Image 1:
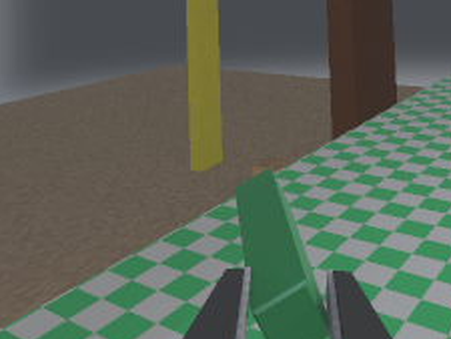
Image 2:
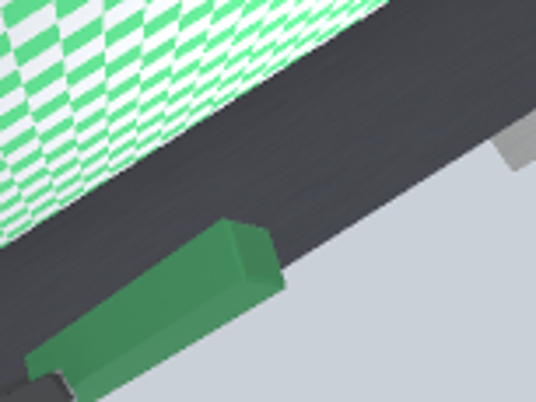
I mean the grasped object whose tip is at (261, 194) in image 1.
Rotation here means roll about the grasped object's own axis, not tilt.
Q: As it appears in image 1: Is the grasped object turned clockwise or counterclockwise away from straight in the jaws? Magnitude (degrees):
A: 28.1 degrees counterclockwise

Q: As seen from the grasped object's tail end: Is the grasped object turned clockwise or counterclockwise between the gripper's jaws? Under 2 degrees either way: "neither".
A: Counterclockwise

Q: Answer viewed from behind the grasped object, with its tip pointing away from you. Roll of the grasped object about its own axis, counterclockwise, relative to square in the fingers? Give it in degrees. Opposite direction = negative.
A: +28.1

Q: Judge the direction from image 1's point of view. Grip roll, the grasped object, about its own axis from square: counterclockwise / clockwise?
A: Counterclockwise
